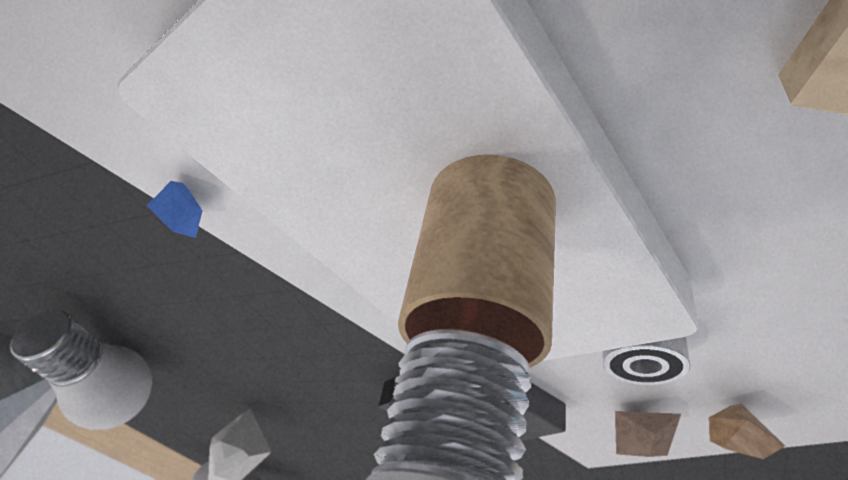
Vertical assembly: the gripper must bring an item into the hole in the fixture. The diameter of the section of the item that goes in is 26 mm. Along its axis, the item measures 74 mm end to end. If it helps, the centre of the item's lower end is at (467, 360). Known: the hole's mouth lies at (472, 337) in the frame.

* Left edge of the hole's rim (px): (404, 326)
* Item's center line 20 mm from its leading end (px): (448, 463)
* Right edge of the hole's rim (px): (543, 348)
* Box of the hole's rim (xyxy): [404, 297, 544, 370]
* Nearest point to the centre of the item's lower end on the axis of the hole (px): (471, 350)
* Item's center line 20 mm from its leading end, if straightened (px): (452, 464)
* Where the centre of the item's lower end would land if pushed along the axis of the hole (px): (468, 348)
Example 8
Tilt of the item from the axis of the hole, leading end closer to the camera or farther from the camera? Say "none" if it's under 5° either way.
none
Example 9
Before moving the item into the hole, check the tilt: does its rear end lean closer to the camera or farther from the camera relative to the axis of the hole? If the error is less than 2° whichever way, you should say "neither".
neither
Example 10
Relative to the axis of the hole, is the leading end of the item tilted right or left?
Right
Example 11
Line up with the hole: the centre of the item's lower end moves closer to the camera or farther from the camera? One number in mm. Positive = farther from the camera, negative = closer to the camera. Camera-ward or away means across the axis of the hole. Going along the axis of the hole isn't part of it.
-4.6
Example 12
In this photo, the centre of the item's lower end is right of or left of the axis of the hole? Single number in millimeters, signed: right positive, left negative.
-0.5
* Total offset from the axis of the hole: 4.6 mm
